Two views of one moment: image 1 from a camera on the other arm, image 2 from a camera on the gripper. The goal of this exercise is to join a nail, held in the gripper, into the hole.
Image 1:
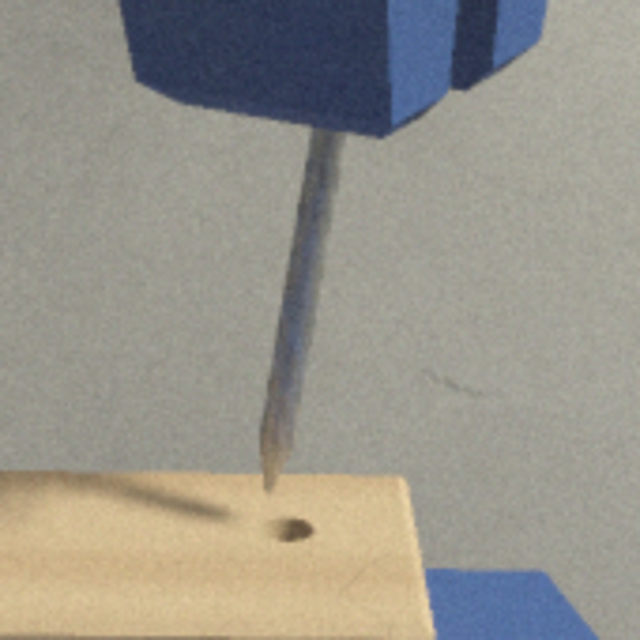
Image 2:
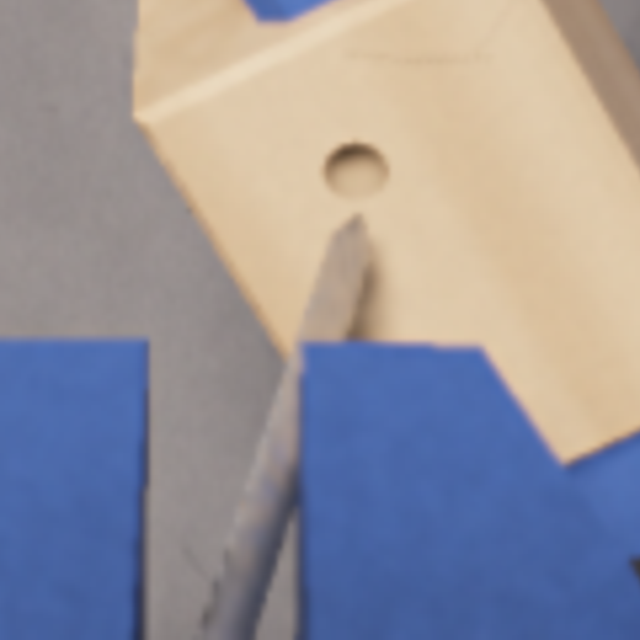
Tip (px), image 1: (267, 494)
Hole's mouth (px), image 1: (287, 529)
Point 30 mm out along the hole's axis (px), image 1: (299, 60)
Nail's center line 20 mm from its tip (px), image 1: (321, 179)
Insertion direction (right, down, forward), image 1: [-0.02, 0.98, 0.18]
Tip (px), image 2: (360, 215)
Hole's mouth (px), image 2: (355, 171)
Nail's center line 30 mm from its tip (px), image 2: (259, 531)
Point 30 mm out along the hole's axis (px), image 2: (373, 525)
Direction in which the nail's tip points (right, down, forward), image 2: [0.17, -0.24, 0.96]
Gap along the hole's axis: 2 mm
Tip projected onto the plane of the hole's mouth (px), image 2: (359, 193)
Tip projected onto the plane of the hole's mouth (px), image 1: (266, 525)
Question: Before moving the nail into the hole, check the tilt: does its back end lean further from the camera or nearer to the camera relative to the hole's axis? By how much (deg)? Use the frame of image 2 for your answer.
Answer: Nearer, 5°
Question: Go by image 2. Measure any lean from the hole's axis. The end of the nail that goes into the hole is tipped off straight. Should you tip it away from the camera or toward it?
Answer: toward
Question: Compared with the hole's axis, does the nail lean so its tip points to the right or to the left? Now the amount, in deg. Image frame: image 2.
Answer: Right, 10°
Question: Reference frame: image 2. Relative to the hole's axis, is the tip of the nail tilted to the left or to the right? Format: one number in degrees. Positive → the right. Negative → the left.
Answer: 10
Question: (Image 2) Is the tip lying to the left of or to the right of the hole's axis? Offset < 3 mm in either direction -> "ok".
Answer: ok
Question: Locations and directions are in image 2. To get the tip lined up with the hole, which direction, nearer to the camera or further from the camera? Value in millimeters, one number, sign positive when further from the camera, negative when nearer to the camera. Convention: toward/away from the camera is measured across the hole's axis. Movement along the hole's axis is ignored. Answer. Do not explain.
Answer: -1
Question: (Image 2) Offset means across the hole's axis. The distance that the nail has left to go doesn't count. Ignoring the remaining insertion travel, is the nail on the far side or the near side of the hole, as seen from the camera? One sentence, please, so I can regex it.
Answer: It is on the far side.
